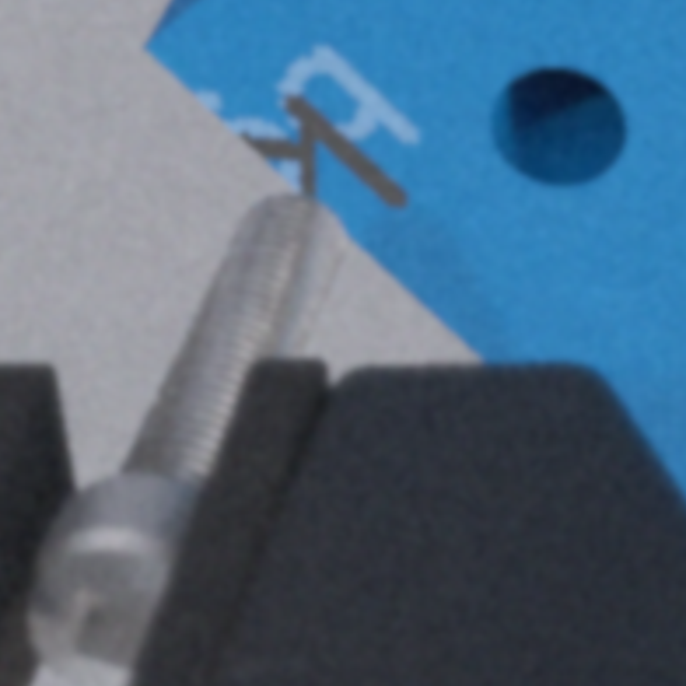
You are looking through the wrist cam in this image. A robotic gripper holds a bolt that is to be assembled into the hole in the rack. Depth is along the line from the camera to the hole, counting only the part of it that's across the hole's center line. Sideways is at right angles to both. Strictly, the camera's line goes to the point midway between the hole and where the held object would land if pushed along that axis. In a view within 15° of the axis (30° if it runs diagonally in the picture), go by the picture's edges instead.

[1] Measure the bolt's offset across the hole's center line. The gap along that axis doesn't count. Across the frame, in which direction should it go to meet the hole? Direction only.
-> right
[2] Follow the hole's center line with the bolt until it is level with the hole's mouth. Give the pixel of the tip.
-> (343, 123)
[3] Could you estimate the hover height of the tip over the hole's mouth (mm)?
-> 6.3 mm
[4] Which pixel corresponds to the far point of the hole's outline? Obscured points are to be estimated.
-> (536, 182)
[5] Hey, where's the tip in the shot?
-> (292, 237)
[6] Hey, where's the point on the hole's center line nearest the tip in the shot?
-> (521, 240)
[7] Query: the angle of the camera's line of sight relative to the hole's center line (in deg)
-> 31 degrees
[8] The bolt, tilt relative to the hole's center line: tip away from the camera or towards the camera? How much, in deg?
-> away, 1 degree
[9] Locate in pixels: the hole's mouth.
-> (558, 126)
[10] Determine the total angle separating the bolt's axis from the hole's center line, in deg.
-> 1 degree
